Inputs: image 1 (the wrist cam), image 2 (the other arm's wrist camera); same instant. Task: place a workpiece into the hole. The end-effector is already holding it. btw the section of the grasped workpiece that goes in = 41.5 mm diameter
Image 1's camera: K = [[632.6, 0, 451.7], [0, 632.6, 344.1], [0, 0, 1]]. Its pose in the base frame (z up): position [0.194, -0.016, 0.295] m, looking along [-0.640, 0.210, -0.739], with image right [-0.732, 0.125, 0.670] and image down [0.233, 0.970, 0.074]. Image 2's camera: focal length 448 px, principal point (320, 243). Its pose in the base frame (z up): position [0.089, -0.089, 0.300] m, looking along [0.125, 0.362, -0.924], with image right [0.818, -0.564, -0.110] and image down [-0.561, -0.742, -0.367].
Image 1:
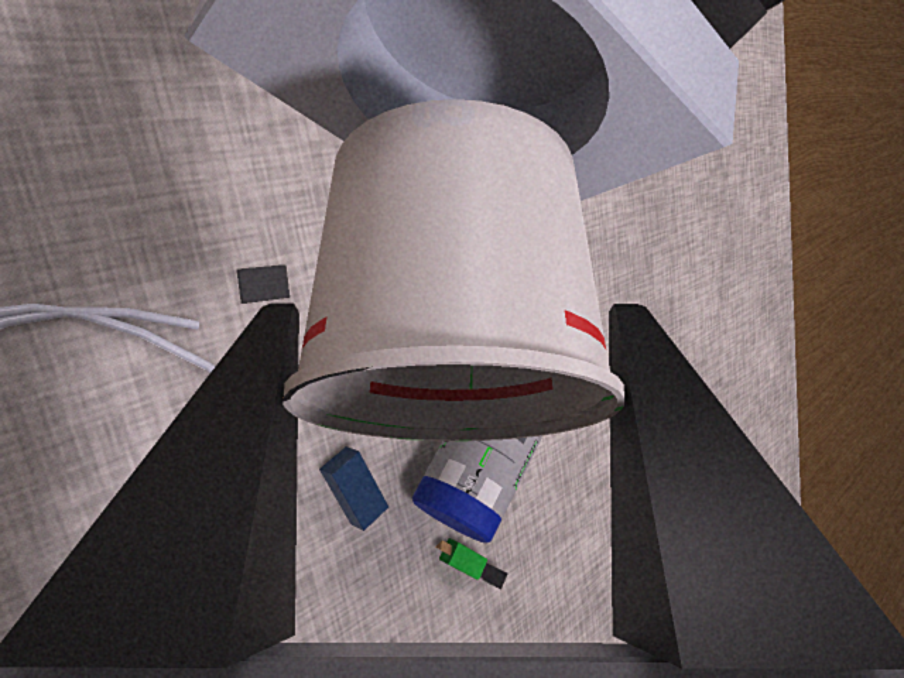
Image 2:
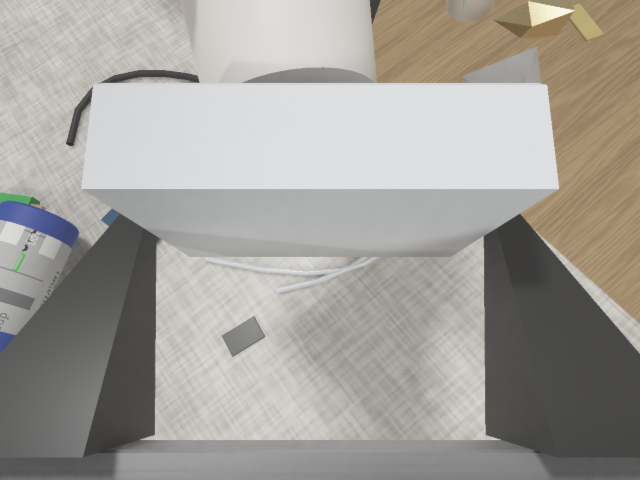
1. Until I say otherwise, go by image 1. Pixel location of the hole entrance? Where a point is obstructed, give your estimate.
(470, 90)

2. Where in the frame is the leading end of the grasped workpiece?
(453, 181)

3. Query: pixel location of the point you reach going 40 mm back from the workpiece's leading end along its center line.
(453, 403)

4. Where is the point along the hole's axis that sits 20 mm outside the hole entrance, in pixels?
(445, 190)

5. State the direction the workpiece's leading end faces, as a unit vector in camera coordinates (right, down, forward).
[0.00, -0.95, 0.32]

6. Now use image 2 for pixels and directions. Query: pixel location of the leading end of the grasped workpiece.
(293, 108)

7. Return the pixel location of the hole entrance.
(313, 148)

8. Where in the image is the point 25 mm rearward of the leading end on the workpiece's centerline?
(278, 12)

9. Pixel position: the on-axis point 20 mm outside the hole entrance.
(313, 69)

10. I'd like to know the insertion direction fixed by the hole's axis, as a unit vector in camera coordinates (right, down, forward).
[0.00, 0.98, -0.21]

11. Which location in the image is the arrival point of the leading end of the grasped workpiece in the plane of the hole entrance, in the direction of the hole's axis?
(293, 158)

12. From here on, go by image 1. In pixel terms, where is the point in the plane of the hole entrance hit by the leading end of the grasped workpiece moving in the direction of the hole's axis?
(468, 121)

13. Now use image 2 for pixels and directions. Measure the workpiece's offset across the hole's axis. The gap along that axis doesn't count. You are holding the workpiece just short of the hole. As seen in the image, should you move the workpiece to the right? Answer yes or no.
Yes

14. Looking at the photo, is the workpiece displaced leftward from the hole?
Yes

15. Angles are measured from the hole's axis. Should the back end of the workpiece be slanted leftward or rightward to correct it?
It should be slanted rightward.

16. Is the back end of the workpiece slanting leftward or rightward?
It slants leftward.

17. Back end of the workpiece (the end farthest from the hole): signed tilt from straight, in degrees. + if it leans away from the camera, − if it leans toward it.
-7°

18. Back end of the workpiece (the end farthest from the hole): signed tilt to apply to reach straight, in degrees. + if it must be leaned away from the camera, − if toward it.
7°

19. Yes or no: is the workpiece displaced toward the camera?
No

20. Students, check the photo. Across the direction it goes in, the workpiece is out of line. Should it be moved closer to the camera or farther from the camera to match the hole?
Closer
